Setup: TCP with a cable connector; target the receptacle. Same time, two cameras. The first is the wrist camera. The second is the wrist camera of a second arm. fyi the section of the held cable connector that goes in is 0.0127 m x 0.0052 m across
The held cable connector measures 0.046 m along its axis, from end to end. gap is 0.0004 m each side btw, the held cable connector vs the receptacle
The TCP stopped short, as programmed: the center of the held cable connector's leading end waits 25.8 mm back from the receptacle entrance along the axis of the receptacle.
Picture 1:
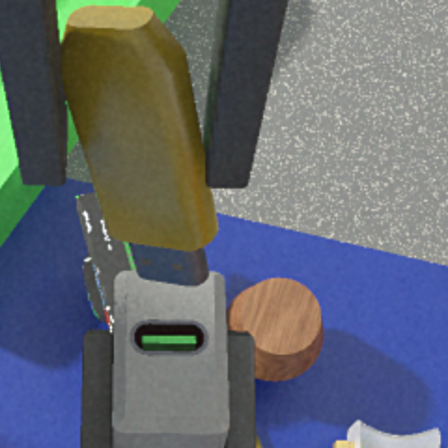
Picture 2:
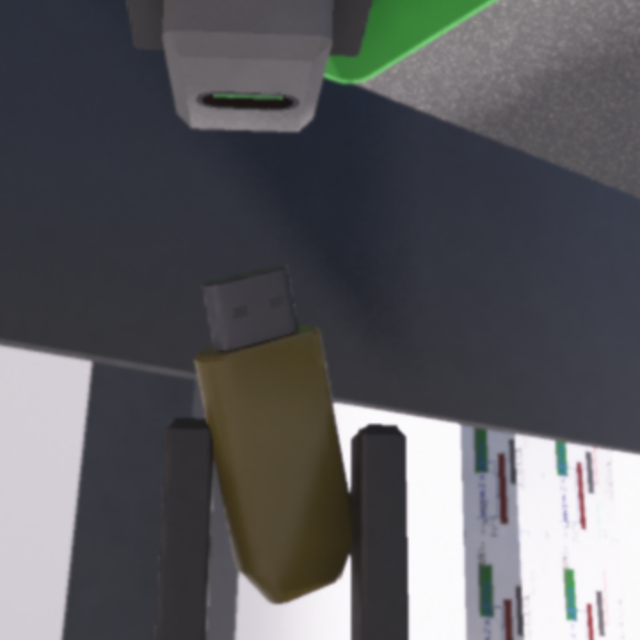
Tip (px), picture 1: (173, 273)
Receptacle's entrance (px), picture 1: (169, 337)
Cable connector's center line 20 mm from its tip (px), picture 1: (149, 177)
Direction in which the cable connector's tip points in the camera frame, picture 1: [0.21, 0.61, 0.76]
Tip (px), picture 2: (245, 274)
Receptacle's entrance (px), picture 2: (247, 101)
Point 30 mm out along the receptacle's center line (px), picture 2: (241, 305)
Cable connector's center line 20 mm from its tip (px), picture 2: (271, 412)
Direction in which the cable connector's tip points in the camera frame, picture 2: [-0.18, -0.98, -0.09]
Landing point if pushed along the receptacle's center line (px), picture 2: (250, 97)
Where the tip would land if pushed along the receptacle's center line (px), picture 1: (167, 344)
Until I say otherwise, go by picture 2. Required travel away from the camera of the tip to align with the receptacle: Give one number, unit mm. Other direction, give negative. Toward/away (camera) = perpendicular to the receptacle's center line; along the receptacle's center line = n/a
+2
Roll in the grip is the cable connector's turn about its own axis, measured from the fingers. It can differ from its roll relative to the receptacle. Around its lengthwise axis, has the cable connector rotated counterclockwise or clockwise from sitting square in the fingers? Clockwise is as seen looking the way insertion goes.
Clockwise
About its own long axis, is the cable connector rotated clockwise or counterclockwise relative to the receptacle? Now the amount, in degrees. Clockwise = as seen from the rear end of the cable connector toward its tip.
22° clockwise
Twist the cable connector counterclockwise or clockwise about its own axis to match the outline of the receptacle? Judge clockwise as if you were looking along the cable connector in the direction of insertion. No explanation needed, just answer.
Counterclockwise
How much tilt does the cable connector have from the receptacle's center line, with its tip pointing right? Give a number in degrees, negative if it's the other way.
-12
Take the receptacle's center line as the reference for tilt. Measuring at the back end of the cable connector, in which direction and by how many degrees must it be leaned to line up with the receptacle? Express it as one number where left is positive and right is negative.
+12°
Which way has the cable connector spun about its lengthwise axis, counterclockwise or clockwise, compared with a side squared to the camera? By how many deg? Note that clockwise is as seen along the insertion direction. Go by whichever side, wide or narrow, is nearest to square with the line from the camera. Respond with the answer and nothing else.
23° clockwise
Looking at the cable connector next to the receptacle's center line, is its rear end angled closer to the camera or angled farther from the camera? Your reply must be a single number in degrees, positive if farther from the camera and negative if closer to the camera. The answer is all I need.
+15
